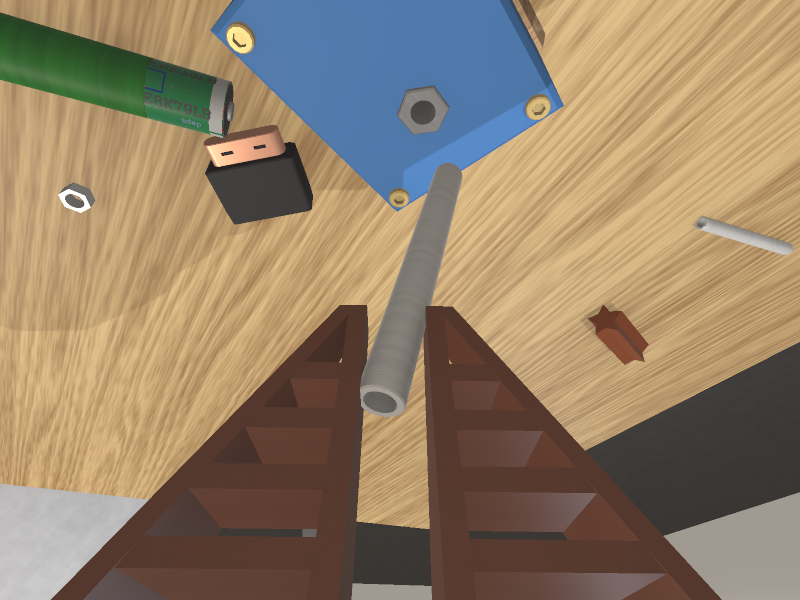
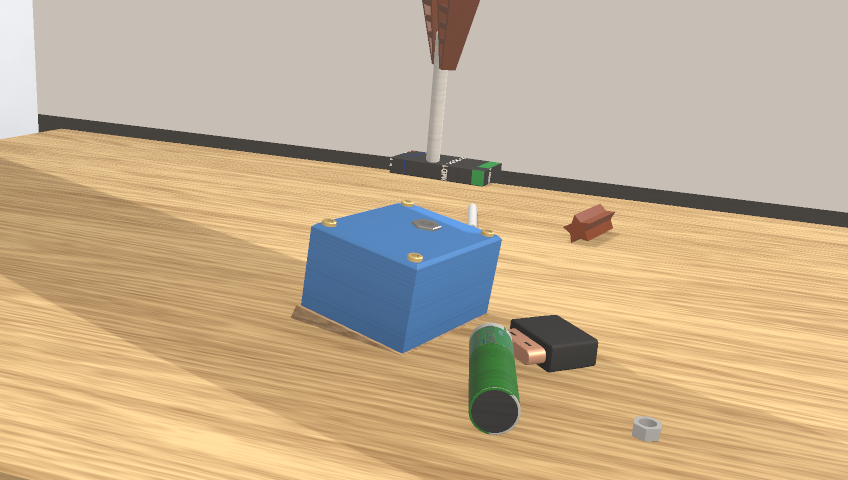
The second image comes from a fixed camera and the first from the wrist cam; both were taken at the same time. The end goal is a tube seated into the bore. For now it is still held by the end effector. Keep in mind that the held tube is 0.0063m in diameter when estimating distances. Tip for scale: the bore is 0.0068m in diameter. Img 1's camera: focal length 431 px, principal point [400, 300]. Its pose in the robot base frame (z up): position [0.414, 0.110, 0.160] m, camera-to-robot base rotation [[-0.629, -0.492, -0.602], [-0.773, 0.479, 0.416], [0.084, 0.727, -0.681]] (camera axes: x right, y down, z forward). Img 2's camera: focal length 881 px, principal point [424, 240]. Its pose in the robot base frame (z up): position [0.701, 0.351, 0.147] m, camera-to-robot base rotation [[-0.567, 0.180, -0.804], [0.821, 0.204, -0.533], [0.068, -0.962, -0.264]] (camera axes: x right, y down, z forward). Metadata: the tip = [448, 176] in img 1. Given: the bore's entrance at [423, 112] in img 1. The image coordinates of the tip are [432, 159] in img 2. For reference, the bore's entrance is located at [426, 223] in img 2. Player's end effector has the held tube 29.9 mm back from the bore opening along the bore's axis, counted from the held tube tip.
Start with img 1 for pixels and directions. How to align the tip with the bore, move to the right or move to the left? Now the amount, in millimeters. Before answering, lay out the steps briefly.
Tip at [448, 176], bore at [423, 112]
Gap along the axis ≈ 29.9 mm
Pushed straight in, it lands at [441, 109]
Its miss has a component of 18.3 px to the right
Scale that way ≈ 3.75 px/mm
Offset = 18.3 / 3.75 = 4.9 mm
Answer: 4.9 mm left
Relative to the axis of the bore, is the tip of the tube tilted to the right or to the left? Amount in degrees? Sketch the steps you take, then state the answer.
Tip at [448, 176]
50 mm back along its center line: [399, 336]
If it were straight, that would be at [469, 374]
The difference has a component of 64.4 px to the left
At about 6.88 px/mm, that's 64.4 / 6.88 = 9.4 mm
Its tail end leans asin(9.4 / 50) = 11° that way, so its tip points to the right
Answer: 11 degrees right
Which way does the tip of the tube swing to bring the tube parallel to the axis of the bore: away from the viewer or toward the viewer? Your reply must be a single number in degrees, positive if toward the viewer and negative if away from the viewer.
10
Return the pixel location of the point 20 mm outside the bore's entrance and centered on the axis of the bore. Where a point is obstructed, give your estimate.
[425, 154]
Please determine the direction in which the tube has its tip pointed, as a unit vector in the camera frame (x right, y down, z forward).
[0.22, -0.66, 0.72]
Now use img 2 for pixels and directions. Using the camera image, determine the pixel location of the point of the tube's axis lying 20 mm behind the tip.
[436, 120]
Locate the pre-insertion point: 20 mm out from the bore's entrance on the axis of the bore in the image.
[433, 182]
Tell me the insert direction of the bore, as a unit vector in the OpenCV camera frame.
[-0.16, 0.93, 0.32]
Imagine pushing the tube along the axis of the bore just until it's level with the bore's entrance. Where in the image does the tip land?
[422, 219]
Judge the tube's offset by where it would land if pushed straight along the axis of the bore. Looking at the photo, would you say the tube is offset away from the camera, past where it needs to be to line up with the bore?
Yes
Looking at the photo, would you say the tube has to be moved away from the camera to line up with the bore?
No
